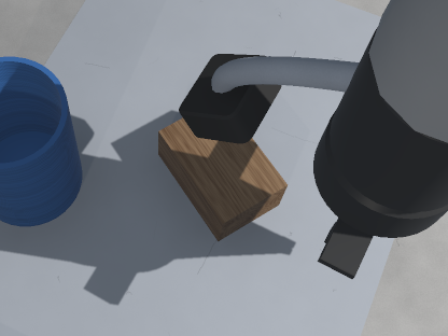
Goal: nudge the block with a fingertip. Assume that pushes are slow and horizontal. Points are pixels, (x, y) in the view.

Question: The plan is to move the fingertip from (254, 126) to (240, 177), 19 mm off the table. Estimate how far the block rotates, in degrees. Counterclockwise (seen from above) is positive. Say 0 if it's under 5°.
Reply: -26
